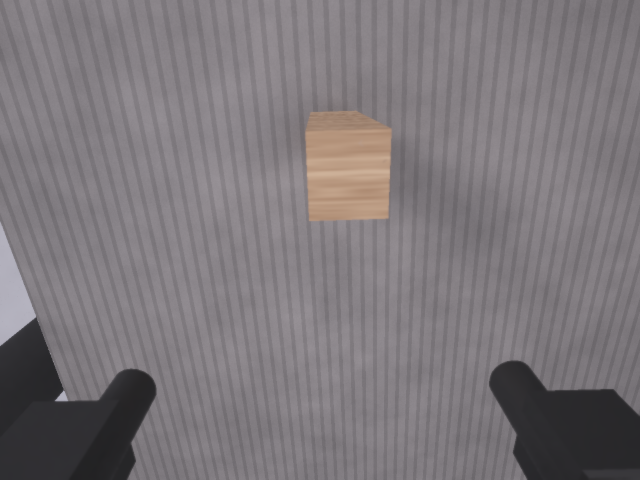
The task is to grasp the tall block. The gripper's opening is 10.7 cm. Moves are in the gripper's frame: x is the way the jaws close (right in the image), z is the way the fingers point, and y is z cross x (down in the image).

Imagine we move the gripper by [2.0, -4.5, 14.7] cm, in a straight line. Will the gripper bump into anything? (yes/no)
yes
